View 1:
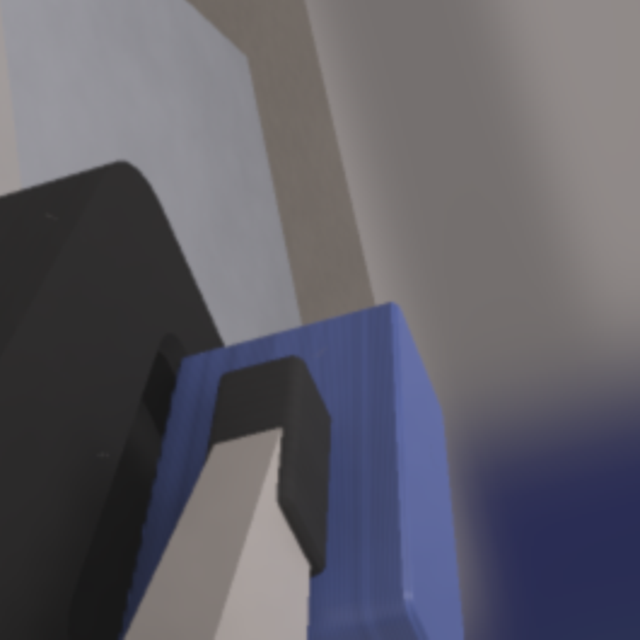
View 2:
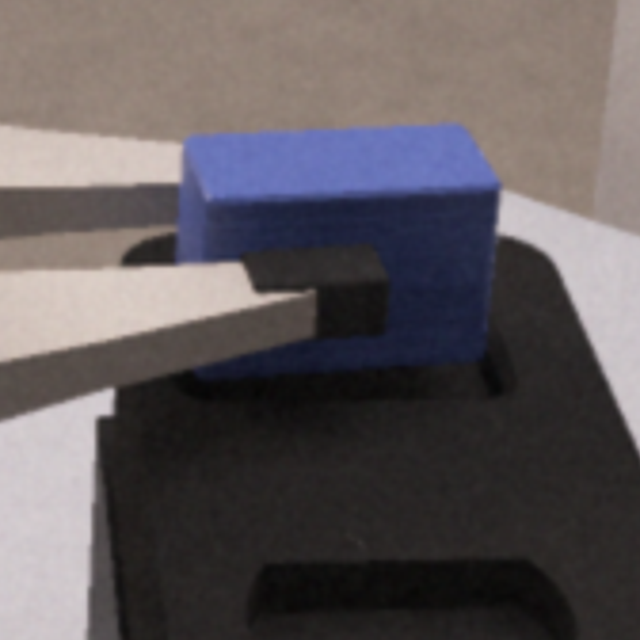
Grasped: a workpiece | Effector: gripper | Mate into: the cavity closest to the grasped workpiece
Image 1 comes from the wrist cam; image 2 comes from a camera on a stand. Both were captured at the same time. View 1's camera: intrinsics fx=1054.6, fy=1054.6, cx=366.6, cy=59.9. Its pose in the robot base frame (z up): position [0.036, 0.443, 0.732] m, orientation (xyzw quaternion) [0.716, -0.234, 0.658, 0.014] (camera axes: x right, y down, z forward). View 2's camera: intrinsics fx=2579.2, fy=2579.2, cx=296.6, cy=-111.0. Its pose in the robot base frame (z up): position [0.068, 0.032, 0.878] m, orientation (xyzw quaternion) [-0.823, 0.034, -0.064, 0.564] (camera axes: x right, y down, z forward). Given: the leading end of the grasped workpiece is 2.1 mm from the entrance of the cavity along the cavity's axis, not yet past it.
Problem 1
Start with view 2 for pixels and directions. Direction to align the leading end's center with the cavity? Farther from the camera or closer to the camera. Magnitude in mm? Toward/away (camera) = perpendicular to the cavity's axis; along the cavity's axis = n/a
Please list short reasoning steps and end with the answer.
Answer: View 2: leading end at (326, 336), cavity at (338, 349)
View 1: leading end at (185, 549), cavity at (171, 540)
Let g be the gap along the axis, d the offset away from view 2's camera, and s the offset to the right in view 2
s ≈ -1.9 mm
In view 2 it looks 1.7 mm out along the axis: 0.86 g + 0.51 d = 1.7
In view 1 it looks 1.3 mm across the axis (down is positive): -0.86 d - 0.51 s = 1.3
Solving: g = 2.2 mm, d = -0.4 mm
Answer: 0.4 mm farther
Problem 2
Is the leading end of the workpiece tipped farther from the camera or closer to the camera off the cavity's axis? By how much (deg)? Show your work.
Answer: If it were straight, the workpiece would be seen about 59° from end-on
It's seen about 59° from end-on
Its back end leans 59 - 59 = 0°
Answer: 0°
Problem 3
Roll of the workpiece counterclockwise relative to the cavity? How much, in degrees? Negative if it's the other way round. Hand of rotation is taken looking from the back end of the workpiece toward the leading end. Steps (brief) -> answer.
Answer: Across its leading end, its midline runs from (187, 345) to (462, 328)
Matched to the cavity, that would run from (185, 338) to (465, 335)
So it's rolled about 6° counterclockwise
Answer: 6
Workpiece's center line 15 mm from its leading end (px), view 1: (308, 519)
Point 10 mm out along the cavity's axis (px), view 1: (251, 520)
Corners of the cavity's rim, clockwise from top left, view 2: (174, 308), (477, 306), (509, 391), (189, 395)
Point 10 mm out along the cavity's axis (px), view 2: (343, 290)
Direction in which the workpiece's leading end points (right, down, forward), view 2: [-0.07, 0.93, 0.36]
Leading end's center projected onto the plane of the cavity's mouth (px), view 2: (325, 349)
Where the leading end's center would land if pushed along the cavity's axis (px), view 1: (167, 553)
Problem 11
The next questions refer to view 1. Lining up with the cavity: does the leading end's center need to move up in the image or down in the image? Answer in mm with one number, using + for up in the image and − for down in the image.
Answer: 1.3
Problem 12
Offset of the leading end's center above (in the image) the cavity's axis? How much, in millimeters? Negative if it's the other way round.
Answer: -1.3
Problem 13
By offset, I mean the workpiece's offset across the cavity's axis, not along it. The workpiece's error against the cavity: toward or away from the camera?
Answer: Toward
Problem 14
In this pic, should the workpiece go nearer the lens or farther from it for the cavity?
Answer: Farther
